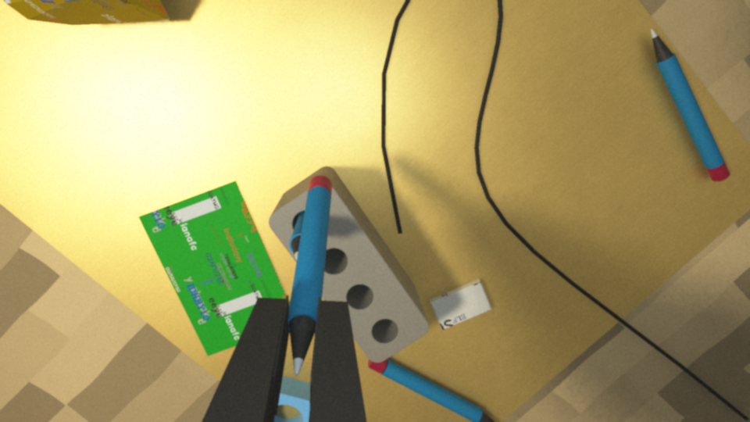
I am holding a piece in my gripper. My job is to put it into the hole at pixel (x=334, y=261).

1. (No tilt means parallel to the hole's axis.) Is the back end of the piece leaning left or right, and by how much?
Left, 2°
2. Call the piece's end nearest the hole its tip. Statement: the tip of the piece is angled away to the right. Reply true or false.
true
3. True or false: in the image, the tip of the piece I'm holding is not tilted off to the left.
True
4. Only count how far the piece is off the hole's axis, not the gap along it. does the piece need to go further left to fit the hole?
no
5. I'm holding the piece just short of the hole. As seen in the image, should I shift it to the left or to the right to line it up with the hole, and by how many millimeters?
To the right, 4.1 mm
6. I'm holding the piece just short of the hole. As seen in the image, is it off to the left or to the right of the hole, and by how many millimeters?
To the left, 4.1 mm
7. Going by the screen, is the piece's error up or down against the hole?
The error is up on the screen.
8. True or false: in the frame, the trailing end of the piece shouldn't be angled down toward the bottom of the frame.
True
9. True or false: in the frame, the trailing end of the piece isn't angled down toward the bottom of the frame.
False
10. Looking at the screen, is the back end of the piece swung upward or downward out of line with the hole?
downward
